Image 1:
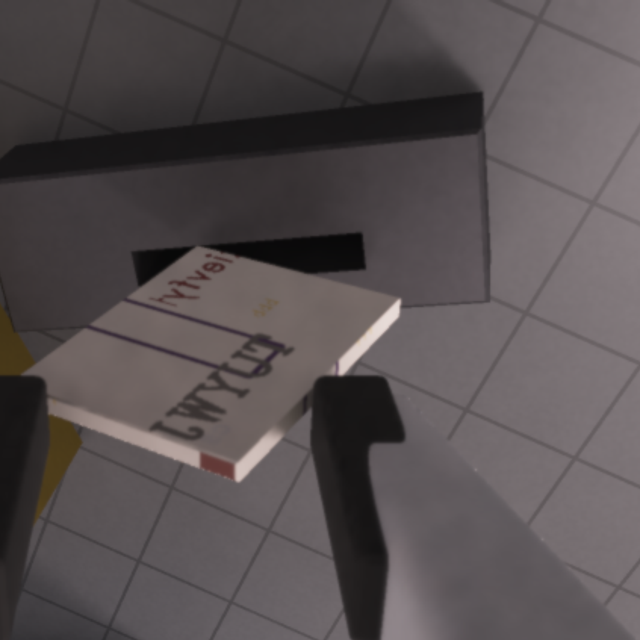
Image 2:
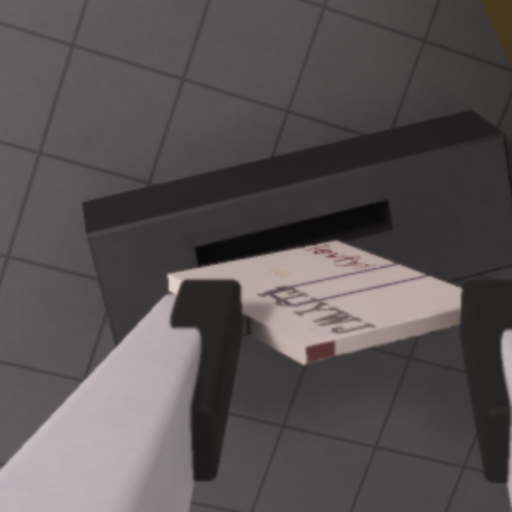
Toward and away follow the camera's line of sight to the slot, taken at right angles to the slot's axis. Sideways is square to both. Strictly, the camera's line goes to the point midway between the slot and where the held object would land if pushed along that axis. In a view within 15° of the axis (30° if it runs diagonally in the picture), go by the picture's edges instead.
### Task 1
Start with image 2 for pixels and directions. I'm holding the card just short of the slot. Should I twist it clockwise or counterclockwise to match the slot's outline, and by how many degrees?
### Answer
Counterclockwise, 10 degrees.
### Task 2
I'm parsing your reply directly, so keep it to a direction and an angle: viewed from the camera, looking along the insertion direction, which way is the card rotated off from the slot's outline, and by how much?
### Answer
clockwise 10°
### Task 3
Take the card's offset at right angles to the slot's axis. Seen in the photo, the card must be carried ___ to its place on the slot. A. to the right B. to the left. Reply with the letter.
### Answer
A
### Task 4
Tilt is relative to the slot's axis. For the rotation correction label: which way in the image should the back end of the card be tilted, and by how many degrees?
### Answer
Left, 20°
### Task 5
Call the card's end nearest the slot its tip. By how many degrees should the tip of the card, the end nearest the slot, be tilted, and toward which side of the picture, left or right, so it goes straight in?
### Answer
20° to the right
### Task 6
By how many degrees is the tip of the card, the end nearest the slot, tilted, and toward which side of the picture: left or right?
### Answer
20° to the left
